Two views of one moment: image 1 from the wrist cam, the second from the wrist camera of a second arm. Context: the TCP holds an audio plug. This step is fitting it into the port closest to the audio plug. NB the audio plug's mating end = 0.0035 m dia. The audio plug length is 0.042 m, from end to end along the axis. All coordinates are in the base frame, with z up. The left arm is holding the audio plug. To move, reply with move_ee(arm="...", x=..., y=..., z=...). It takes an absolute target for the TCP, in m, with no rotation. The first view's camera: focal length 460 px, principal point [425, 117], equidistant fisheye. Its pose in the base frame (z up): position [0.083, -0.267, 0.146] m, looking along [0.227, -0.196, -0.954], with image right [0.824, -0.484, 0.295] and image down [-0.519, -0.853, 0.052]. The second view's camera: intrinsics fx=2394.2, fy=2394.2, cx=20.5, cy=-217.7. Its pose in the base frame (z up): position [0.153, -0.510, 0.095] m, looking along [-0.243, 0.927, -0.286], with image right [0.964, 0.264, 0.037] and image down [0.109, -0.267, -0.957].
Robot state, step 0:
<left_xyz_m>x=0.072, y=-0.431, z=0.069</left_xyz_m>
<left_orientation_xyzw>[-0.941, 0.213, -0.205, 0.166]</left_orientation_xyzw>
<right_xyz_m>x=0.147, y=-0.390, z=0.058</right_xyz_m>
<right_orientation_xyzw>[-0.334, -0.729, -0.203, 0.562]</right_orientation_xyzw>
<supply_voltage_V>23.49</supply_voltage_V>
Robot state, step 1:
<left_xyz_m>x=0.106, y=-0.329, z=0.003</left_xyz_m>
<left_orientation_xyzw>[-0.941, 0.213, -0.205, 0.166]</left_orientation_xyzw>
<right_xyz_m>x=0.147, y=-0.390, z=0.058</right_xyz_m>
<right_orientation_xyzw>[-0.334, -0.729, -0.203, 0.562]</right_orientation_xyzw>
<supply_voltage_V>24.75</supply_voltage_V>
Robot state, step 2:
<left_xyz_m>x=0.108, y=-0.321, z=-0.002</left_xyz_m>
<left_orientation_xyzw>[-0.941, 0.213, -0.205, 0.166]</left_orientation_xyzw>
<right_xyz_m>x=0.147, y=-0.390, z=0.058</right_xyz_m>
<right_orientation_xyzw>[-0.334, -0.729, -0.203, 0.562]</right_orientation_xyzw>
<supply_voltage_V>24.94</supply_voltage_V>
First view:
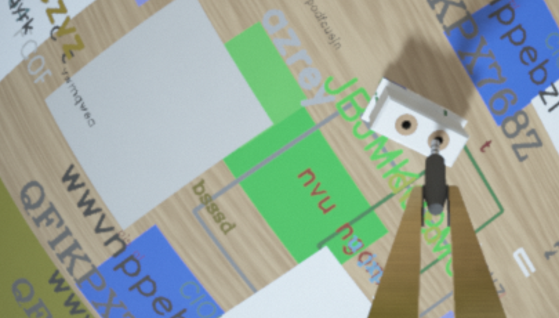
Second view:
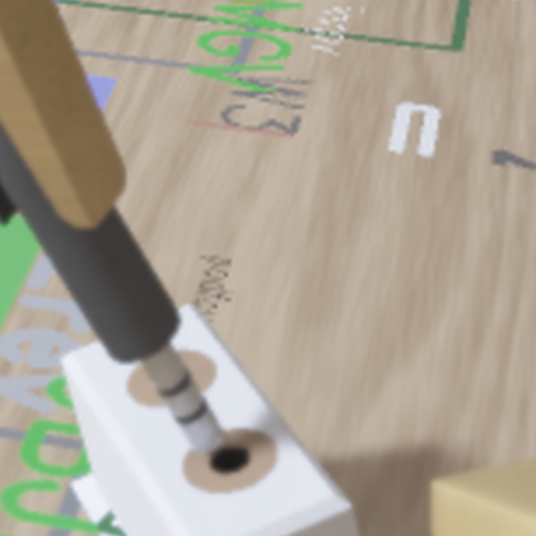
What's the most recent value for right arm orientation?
[-0.334, -0.729, -0.203, 0.562]
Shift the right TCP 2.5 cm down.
move_ee(arm="right", x=0.147, y=-0.390, z=0.033)
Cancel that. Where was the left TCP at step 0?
x=0.072, y=-0.431, z=0.069
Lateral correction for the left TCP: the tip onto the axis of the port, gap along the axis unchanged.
move_ee(arm="left", x=0.110, y=-0.322, z=-0.002)
